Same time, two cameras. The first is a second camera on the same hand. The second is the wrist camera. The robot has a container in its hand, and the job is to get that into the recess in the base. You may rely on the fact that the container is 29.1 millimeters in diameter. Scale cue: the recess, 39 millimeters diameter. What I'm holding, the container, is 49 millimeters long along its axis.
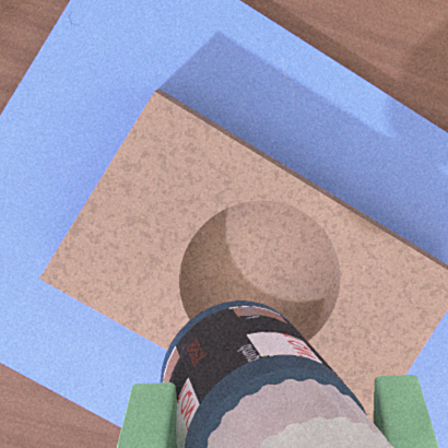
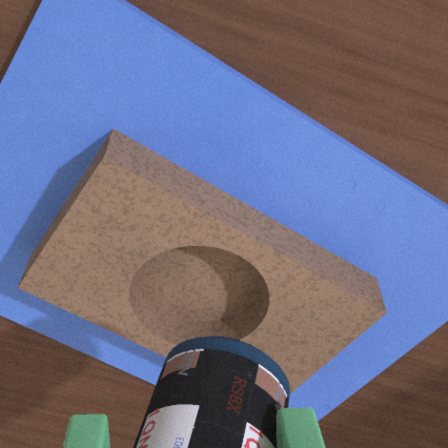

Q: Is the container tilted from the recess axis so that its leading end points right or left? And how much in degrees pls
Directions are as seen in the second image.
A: 11° right

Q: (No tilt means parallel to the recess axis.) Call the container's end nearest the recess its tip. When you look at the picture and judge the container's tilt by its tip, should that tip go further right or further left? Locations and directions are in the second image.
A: The tip should go further left.

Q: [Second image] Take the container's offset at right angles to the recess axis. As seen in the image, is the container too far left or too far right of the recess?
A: Too far right

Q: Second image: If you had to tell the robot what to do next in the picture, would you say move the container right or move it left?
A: I'd say move it left.

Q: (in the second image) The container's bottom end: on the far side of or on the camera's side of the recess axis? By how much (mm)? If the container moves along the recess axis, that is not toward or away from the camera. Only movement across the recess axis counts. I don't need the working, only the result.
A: 7.6 mm to the camera's side

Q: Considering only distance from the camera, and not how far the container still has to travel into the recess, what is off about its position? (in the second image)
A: It is too close to the camera

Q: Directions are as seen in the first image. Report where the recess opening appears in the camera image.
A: (260, 280)

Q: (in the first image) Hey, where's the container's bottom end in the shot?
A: (232, 369)

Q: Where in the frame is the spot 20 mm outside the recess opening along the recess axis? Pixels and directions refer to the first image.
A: (266, 309)

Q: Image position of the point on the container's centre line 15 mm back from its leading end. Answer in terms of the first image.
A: (251, 403)

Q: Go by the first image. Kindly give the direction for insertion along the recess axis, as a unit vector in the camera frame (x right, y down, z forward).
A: [-0.09, -0.10, 0.99]

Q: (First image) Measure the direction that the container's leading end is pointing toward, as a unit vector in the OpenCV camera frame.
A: [-0.28, -0.08, 0.96]

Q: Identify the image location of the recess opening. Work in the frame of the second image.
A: (199, 300)

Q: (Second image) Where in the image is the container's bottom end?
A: (227, 374)

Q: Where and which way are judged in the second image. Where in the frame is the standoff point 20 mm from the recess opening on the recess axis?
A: (195, 356)

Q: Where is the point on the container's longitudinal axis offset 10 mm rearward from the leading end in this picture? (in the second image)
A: (218, 411)

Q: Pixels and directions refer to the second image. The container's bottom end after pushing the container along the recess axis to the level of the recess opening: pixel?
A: (227, 280)

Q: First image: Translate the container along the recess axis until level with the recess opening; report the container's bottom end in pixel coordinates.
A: (228, 312)
